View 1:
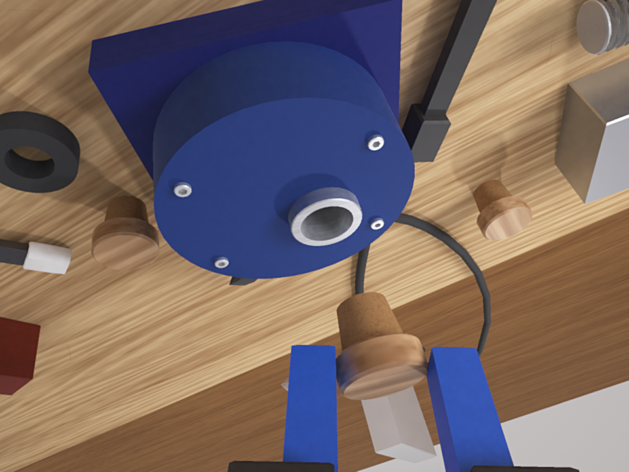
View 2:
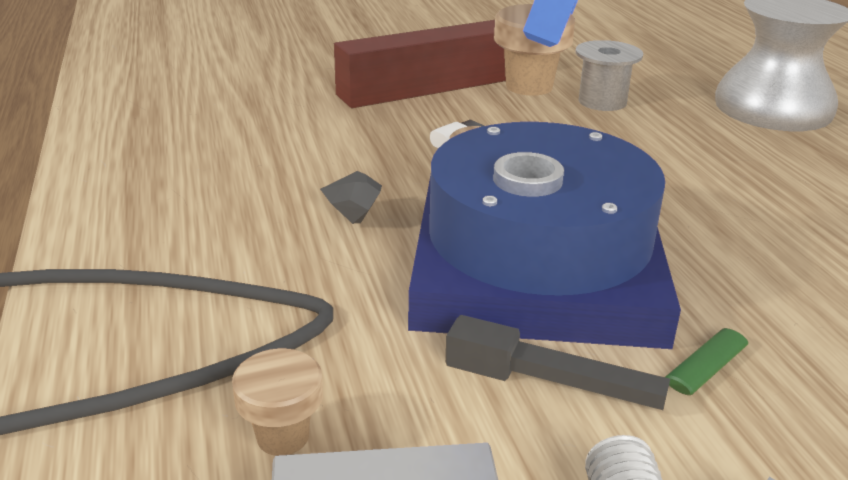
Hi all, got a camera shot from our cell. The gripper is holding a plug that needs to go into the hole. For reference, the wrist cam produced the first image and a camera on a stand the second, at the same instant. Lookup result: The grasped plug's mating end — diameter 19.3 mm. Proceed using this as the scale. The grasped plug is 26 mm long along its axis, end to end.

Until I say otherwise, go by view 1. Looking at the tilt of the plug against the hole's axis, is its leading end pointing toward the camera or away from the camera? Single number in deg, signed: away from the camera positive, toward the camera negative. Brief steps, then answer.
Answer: Leading end at (361, 305)
20 mm back along its center line: (379, 364)
If it were straight, that would be at (379, 364)
The difference has a component of 0.0 px away from the camera
At about 1.15 px/mm, that's 0.0 / 1.15 = 0.0 mm
Its back end leans asin(0.0 / 20) = 0° that way
=> 0
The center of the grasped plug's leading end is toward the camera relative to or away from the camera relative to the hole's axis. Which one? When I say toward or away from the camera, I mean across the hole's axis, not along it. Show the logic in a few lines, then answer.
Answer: View 1: leading end at (361, 305), hole at (327, 224)
View 2: leading end at (529, 86), hole at (529, 166)
Let g be the gap along the axis, d the offset away from view 1's camera, and s the offset to the right in view 1
s ≈ 3.0 mm
In view 1 it looks 28.2 mm out along the axis: 0.8 g + 0.6 d - 0.01 s = 28.2
In view 2 it looks -2.5 mm across the axis (right is positive): -0.99 d + 0.14 s = -2.5
Solving: g = 33.1 mm, d = 2.9 mm
=> Away
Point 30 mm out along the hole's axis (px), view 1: (348, 296)
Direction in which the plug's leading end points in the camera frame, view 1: [-0.22, -0.78, 0.59]
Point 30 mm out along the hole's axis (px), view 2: (535, 92)
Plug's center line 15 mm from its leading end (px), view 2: (532, 45)
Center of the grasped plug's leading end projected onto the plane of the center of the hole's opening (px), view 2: (522, 170)
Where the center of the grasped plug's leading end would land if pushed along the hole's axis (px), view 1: (336, 226)
